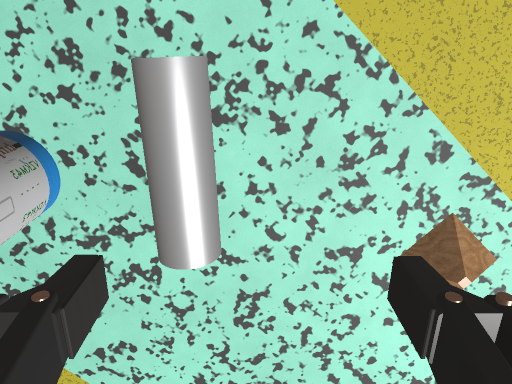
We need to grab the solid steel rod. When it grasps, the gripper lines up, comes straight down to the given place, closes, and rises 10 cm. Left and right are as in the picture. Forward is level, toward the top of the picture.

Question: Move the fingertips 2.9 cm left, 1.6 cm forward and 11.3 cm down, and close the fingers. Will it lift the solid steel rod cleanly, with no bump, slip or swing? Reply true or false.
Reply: true
